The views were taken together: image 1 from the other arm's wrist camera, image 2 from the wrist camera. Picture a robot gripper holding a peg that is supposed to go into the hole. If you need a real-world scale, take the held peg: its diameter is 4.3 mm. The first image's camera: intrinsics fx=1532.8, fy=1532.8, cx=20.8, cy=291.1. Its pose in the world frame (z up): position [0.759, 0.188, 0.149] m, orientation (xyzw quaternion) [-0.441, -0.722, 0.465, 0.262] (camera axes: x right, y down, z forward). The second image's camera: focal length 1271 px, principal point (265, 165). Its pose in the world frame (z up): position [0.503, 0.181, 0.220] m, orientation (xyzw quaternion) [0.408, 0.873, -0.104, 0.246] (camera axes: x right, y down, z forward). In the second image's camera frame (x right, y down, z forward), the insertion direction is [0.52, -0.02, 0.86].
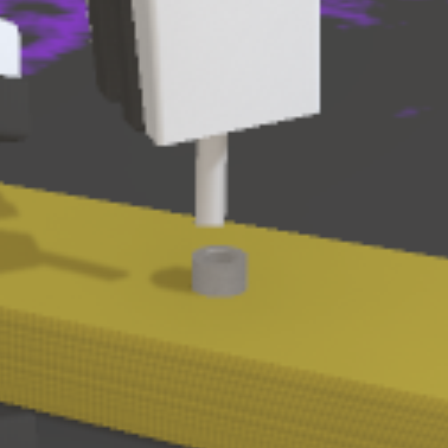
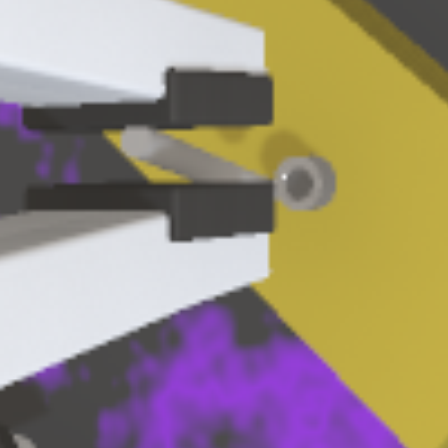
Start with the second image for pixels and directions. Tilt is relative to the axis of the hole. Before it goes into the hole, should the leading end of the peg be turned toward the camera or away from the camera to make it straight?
toward
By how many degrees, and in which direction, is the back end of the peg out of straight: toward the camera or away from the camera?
6°, toward the camera
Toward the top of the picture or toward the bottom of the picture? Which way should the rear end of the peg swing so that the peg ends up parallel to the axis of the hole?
down
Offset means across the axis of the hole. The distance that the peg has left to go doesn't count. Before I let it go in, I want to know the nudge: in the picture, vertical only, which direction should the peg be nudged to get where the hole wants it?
Up
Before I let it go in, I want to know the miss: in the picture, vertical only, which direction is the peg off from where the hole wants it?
Down
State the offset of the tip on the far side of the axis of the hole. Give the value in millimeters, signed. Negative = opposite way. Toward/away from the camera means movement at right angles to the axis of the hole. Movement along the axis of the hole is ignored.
2.2
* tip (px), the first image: (209, 224)
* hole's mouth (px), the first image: (219, 256)
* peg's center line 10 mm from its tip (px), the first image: (211, 154)
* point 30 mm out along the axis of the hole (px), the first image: (224, 57)
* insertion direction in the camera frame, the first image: [0.03, 0.90, 0.43]
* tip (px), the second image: (265, 193)
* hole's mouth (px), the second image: (297, 183)
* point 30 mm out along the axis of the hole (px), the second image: (181, 190)
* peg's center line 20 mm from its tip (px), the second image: (199, 165)
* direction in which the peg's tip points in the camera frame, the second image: [0.43, 0.20, 0.88]
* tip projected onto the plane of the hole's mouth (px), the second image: (285, 191)
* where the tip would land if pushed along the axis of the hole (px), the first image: (208, 261)
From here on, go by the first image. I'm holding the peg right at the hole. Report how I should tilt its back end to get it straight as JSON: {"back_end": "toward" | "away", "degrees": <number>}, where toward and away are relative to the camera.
{"back_end": "toward", "degrees": 13}
